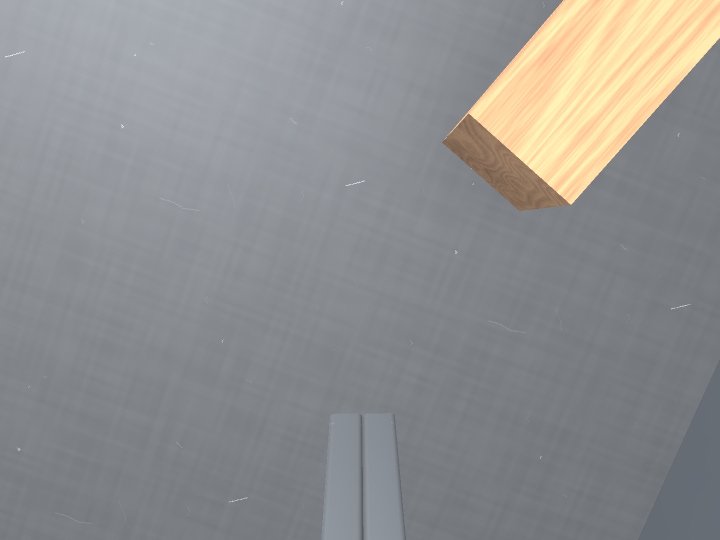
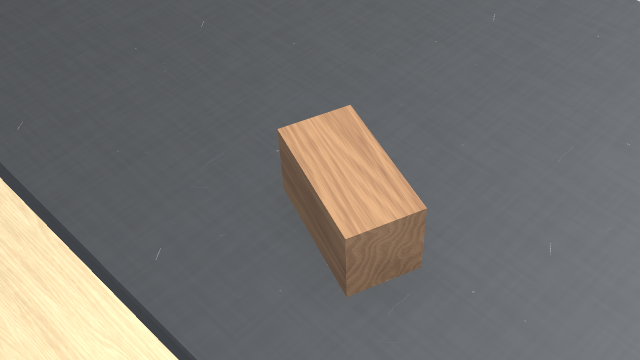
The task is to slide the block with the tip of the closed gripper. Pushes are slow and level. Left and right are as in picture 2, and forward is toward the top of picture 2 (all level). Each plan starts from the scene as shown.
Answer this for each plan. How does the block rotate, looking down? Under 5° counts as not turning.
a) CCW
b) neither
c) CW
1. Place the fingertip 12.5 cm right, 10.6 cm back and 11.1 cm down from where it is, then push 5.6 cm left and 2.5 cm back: a
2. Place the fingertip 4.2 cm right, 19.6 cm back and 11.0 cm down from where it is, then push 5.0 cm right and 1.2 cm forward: a
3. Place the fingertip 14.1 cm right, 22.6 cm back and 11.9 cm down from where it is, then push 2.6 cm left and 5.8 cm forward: a
